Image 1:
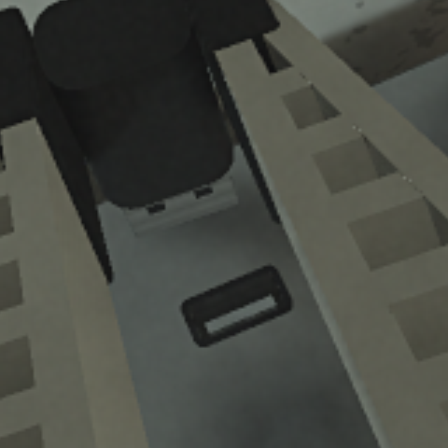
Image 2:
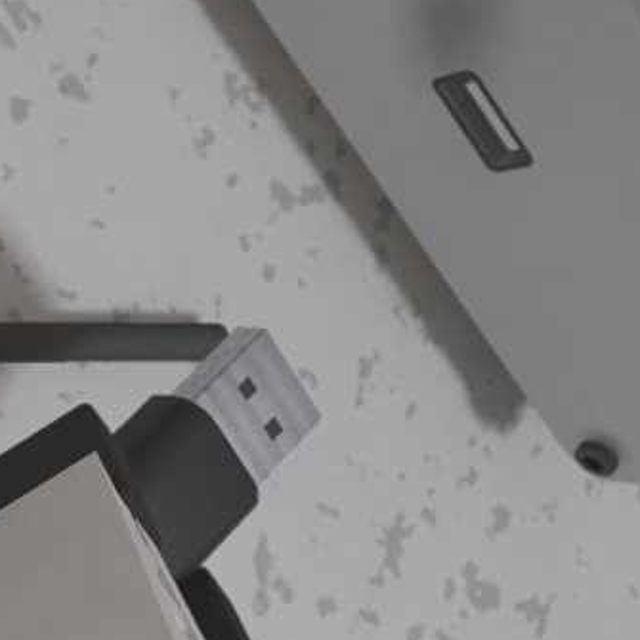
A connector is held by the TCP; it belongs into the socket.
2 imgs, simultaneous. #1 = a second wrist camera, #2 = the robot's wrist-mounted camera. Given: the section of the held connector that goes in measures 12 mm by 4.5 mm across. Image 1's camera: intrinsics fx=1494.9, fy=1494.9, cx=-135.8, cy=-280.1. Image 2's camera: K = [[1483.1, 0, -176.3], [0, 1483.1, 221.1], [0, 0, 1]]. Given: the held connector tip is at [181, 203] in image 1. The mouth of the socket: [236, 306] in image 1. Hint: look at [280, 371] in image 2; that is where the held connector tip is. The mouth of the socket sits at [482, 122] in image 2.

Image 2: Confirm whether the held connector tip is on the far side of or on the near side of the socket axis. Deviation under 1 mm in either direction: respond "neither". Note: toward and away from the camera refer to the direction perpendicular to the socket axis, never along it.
neither
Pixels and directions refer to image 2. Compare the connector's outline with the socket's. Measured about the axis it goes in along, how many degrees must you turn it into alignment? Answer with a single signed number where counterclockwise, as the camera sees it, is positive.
+4 degrees
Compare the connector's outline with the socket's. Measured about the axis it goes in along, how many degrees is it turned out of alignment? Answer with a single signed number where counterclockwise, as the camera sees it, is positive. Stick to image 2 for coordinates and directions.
-4 degrees
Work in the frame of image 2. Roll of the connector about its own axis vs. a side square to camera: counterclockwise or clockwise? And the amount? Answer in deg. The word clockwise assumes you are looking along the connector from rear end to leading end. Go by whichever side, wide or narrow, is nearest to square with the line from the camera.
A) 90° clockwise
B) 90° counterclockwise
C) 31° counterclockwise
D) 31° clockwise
D
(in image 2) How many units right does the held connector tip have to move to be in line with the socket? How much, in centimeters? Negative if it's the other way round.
-0.1
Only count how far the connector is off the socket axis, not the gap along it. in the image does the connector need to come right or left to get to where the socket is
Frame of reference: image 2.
left
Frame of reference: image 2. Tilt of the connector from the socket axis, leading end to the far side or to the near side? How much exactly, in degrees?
near side, 3°
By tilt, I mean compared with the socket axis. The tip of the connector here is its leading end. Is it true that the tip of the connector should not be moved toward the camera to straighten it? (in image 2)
Yes
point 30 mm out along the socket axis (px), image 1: [201, 233]
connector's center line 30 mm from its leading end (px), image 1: [128, 74]
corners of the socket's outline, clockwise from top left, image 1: [186, 307], [271, 271], [287, 305], [201, 341]
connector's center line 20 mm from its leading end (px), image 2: [154, 499]
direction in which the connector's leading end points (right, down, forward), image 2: [0.72, -0.60, 0.34]
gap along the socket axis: 4.3 cm
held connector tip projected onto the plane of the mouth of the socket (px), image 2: [489, 124]
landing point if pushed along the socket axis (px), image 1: [235, 312]
